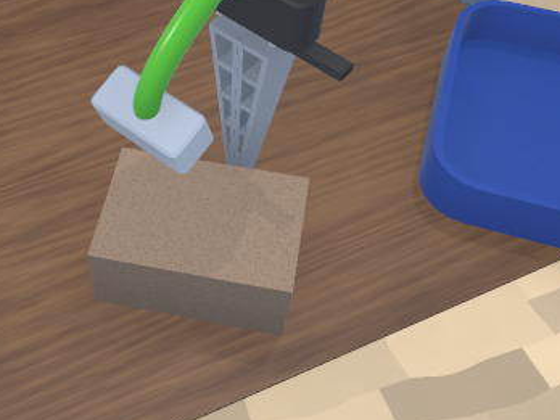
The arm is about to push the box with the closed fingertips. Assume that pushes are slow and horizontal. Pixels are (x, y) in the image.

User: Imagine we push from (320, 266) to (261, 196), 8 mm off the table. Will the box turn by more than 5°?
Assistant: Yes.
